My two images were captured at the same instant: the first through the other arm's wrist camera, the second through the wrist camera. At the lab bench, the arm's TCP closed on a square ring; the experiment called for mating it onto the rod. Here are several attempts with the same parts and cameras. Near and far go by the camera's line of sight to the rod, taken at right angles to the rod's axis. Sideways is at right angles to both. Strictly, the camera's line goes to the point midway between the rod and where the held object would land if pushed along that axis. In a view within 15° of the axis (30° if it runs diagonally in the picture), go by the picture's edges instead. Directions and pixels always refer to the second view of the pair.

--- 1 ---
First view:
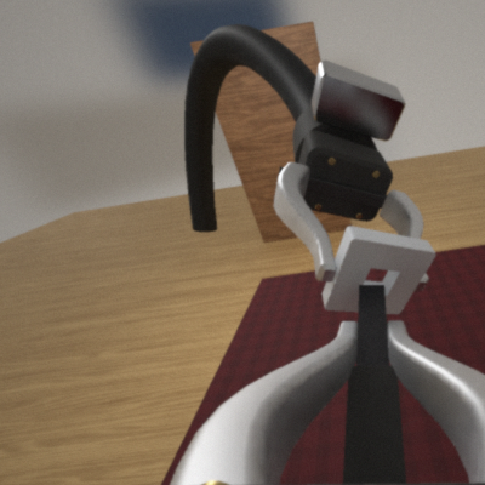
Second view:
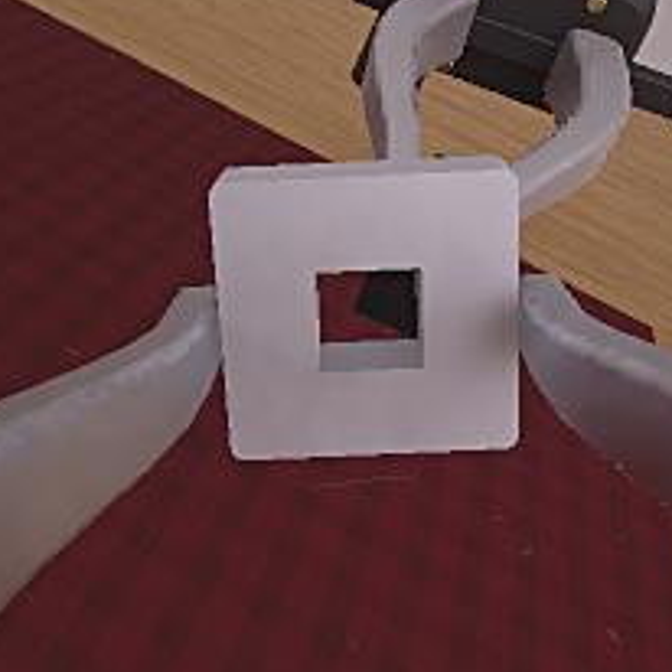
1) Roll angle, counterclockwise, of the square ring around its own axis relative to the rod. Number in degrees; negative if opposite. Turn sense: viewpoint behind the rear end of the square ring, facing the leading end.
+22

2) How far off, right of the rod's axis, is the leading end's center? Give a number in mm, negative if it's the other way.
-4

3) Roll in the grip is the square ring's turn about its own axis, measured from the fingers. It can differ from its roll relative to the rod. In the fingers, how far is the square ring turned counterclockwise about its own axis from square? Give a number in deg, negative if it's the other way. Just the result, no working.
0

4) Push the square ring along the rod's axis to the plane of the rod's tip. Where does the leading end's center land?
x=375, y=282

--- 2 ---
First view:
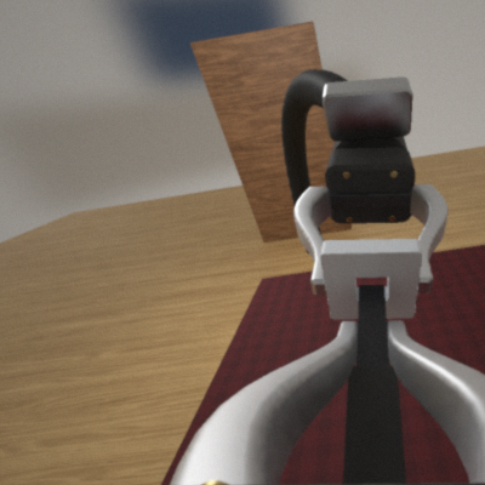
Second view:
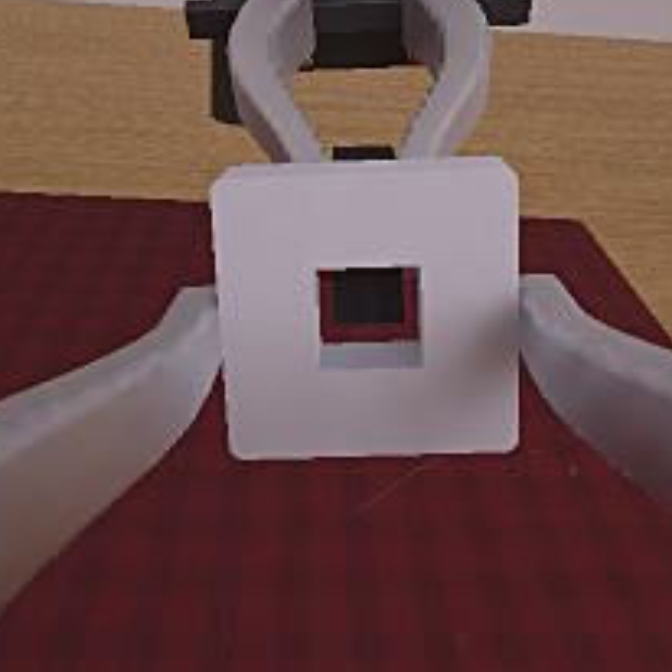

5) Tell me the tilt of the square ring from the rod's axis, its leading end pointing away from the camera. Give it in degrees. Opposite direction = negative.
0

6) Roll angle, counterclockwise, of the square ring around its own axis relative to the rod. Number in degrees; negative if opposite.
0

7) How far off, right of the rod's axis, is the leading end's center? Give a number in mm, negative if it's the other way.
0

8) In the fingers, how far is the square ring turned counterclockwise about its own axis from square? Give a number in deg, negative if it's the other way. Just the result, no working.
0

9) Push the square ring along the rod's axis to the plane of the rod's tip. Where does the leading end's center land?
x=367, y=290

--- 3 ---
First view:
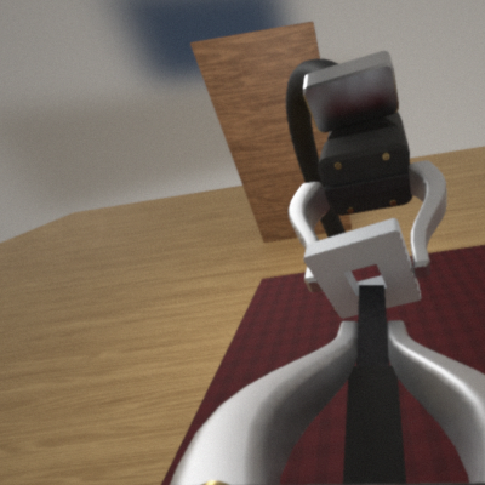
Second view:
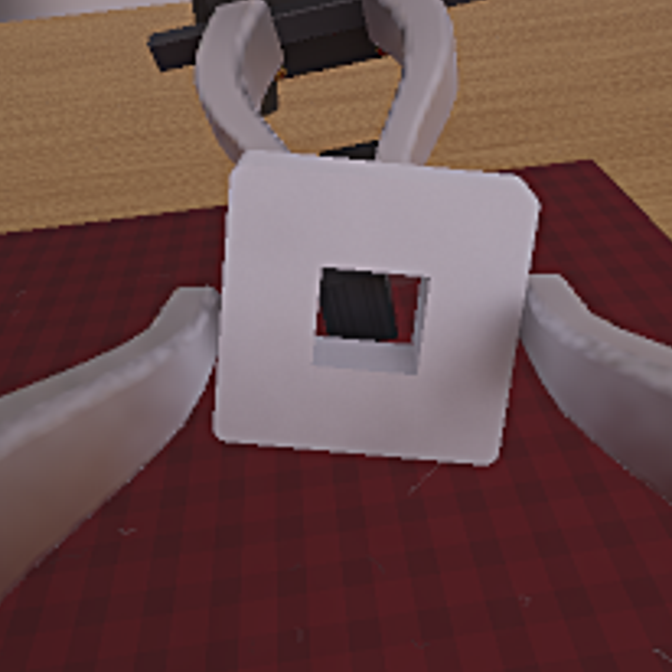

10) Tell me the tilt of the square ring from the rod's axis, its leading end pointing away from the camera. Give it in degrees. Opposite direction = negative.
0

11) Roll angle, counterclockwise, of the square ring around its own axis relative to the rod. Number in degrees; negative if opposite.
-18

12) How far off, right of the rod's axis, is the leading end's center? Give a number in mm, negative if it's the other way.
+2

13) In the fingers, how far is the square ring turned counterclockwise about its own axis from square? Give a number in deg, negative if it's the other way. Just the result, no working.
-8

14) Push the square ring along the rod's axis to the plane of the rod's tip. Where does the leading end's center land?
x=368, y=285

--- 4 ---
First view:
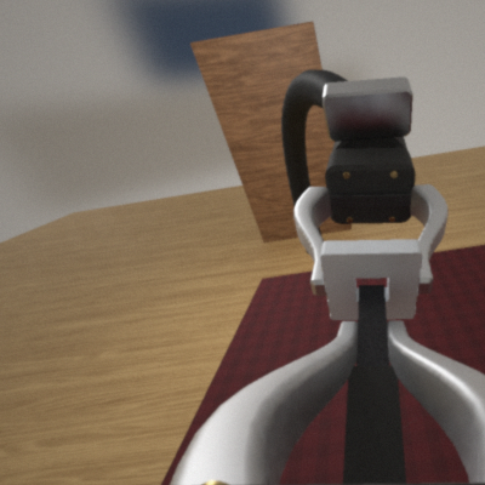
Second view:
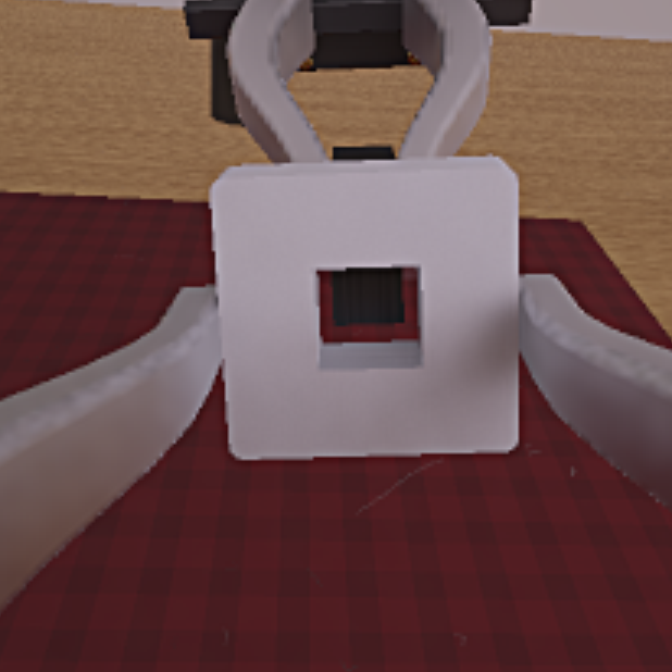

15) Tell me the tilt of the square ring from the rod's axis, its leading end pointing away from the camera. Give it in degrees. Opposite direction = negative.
0

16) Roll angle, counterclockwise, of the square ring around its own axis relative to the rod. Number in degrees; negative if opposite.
0

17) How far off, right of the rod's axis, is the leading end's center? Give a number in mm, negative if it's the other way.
0

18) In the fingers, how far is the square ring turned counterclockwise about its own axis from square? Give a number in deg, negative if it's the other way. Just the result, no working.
0

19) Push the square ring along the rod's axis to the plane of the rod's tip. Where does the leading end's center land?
x=367, y=291
